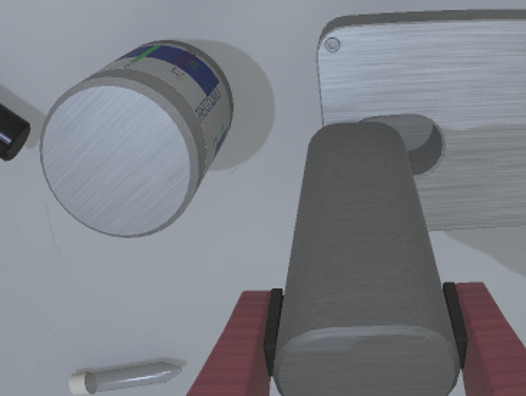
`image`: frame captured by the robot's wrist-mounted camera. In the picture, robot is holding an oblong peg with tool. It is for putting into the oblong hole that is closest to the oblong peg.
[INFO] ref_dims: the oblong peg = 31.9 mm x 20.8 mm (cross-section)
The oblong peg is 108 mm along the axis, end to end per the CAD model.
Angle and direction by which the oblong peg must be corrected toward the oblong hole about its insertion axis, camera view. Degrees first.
2° counterclockwise
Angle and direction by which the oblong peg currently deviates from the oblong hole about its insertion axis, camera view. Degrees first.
2° clockwise
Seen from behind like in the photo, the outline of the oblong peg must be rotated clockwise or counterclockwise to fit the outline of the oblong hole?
counterclockwise
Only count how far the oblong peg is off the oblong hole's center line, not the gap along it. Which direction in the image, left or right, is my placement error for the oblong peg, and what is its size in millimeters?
Left, 12 mm
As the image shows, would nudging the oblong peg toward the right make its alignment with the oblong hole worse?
No
